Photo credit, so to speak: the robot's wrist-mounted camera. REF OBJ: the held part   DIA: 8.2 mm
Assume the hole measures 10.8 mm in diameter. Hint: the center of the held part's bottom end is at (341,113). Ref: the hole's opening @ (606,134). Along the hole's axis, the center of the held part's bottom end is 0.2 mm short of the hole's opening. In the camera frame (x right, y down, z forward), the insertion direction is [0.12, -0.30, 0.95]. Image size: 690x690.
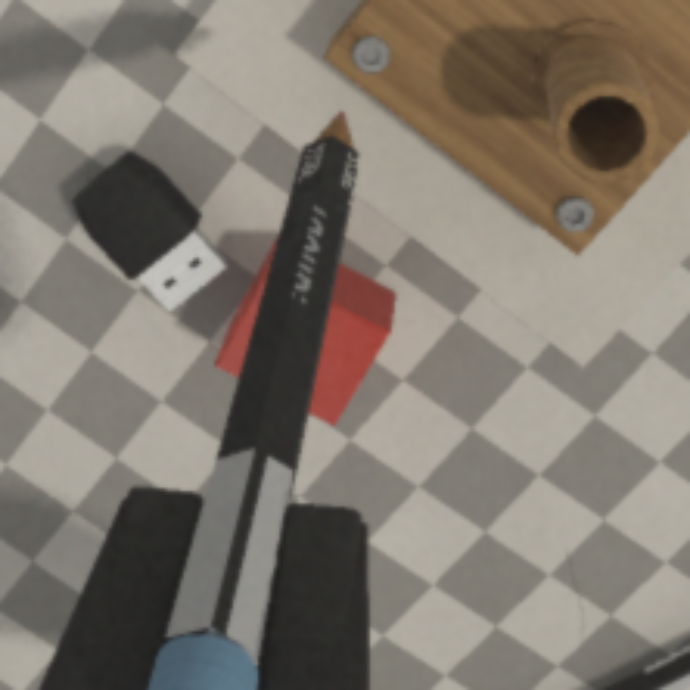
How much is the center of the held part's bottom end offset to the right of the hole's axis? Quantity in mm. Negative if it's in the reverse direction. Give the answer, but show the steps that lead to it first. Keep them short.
Leading end at (341,113), hole at (606,134)
Gap along the axis ≈ 0.2 mm
Pushed straight in, it lands at (341,113)
Its miss has a component of 265.4 px left
Scale that way ≈ 7.29 px/mm
Offset = 265.4 / 7.29 = 36.4 mm
=> -36.4
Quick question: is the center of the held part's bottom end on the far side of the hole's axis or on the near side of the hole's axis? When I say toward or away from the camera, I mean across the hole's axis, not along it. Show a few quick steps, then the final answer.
Leading end at (341,113), hole at (606,134)
Gap along the axis ≈ 0.2 mm
Pushed straight in, it lands at (341,113)
Its miss has a component of 17.1 px to the near side
Scale that way ≈ 6.99 px/mm
Offset = 17.1 / 6.99 = 2.4 mm
=> near side
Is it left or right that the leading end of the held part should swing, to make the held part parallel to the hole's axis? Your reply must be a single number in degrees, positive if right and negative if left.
-1
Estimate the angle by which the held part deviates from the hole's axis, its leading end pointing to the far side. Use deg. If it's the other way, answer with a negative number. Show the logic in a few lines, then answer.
If it were straight, the held part would be seen about 17° from end-on
It's seen about 26° from end-on
Its tail end leans 26 - 17 = 9° to the far side, so its leading end points to the near side
=> -9
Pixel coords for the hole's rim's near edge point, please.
(607,96)
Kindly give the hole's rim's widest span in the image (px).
78 px
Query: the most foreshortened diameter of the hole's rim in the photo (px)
74 px
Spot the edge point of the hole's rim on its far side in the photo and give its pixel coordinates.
(604,171)
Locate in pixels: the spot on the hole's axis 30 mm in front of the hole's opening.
(626,209)
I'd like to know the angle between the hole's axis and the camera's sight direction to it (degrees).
18°
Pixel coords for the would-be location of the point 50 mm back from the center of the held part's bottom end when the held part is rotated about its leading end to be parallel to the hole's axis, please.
(299,248)
